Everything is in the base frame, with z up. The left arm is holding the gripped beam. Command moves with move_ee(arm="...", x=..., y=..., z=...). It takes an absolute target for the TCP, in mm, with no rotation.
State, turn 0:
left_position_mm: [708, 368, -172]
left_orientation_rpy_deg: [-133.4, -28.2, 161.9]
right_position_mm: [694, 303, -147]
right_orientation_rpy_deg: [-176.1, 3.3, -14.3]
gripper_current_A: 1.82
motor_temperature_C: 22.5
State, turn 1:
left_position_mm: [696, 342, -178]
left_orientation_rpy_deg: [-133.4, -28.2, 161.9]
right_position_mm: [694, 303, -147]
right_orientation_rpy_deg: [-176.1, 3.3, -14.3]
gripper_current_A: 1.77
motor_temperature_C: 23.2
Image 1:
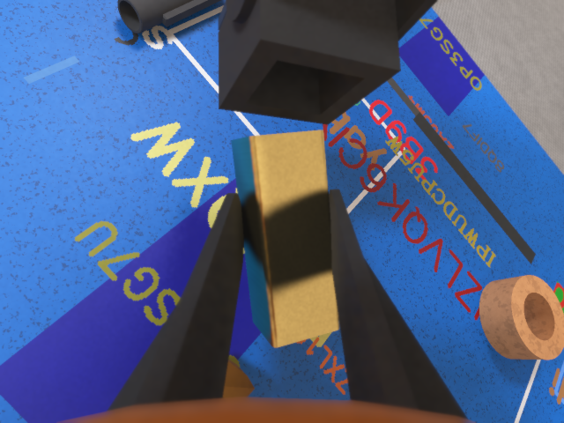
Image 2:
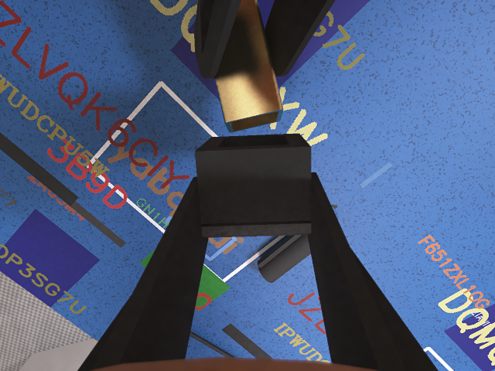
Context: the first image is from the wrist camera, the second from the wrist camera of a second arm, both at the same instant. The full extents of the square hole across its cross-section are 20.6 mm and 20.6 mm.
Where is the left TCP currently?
[696, 342, -178]
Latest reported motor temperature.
23.2 C
